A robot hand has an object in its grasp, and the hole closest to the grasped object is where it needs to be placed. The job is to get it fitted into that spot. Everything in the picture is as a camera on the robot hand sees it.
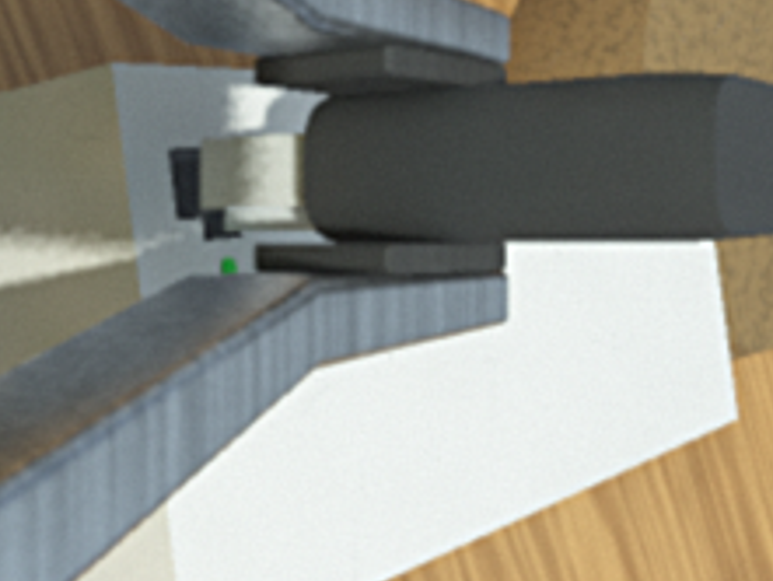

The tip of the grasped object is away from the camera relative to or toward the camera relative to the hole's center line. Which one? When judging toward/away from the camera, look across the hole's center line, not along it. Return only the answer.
away
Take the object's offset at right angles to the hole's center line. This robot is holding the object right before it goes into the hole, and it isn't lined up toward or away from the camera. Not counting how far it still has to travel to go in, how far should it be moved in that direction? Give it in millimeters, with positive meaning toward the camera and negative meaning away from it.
+1.8 mm
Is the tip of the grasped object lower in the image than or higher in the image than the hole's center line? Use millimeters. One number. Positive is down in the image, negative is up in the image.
-0.2
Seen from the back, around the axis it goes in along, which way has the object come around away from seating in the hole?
Clockwise
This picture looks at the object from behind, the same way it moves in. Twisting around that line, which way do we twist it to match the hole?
Counterclockwise.
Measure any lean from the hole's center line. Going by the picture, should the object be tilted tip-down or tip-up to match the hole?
tip-down
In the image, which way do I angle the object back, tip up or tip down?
Tip down
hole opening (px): [216, 182]
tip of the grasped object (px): [241, 175]
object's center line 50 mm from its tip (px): [710, 158]
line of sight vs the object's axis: 47 degrees
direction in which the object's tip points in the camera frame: [-0.82, 0.01, 0.57]
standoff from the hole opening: 1.8 mm
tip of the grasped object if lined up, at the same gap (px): [229, 179]
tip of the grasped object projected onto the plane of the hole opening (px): [228, 178]
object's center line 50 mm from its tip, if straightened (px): [704, 88]
